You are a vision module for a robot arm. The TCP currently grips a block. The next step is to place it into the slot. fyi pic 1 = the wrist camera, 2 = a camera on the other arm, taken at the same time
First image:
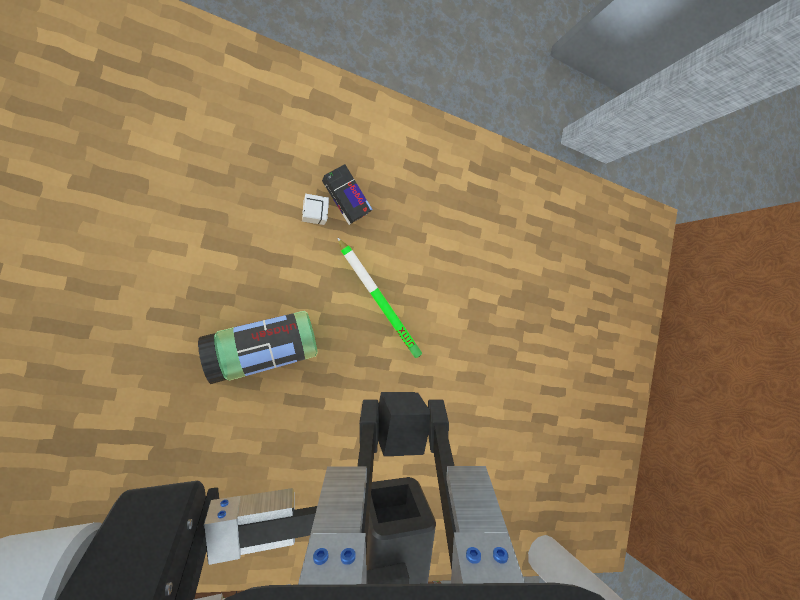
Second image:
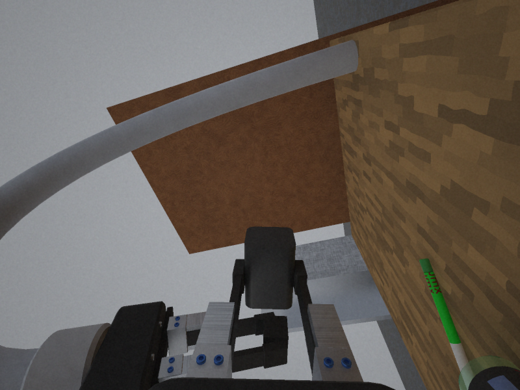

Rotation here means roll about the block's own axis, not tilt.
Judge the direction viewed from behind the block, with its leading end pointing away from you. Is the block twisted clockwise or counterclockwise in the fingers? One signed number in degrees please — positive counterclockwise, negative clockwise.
16
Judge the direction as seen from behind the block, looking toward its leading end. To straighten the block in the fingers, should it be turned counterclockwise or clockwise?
clockwise
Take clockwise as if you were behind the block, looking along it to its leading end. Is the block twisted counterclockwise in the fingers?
yes
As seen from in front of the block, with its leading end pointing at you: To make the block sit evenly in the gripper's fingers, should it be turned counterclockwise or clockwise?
counterclockwise
